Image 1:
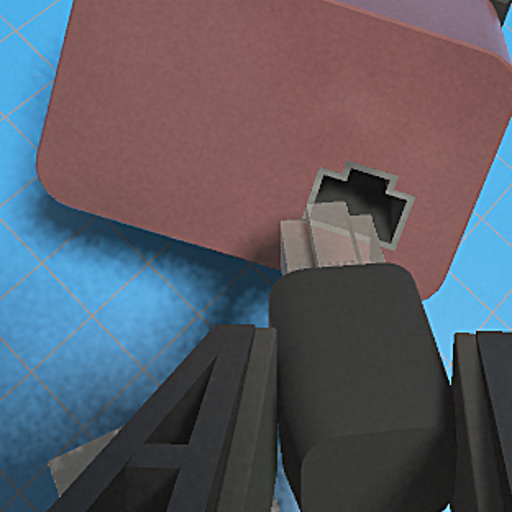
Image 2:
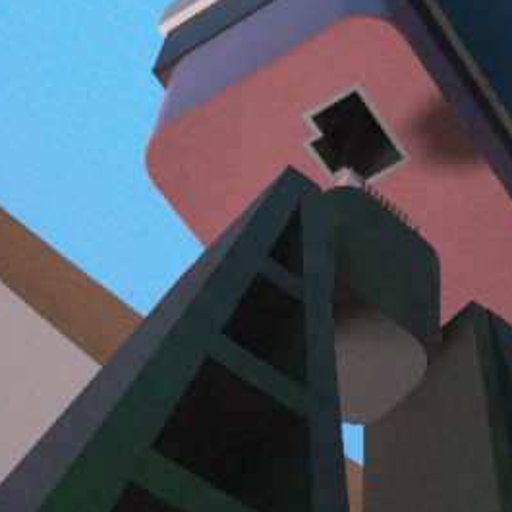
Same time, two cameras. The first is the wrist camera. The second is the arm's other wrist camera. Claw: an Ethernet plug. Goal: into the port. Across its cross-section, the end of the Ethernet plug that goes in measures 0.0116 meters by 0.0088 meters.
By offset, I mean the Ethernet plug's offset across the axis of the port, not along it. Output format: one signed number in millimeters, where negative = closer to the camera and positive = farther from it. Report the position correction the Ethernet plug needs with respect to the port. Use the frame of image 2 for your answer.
-4.7
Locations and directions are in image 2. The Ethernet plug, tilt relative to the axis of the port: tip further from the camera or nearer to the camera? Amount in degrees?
Further, 10°
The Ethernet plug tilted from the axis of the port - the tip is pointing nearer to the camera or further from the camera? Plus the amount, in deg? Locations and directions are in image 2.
Further, 10°
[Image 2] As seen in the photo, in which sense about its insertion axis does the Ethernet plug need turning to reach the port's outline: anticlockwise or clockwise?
clockwise
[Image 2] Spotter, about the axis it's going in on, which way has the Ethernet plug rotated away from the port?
Counterclockwise
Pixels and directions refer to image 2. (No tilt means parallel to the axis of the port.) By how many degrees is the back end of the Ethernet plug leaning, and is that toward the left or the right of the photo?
5°, toward the left.
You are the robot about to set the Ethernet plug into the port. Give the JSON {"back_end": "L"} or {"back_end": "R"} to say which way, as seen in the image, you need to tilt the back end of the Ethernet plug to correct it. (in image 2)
{"back_end": "R"}
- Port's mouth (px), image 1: (357, 209)
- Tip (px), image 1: (325, 238)
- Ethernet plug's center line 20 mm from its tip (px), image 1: (348, 341)
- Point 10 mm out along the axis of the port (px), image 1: (354, 246)
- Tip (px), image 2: (368, 214)
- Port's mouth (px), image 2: (357, 137)
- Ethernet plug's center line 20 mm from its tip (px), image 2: (356, 274)
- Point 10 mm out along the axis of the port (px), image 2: (360, 170)
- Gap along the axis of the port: 13.3 mm
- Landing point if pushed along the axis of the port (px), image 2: (363, 168)
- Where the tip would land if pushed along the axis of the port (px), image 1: (331, 189)
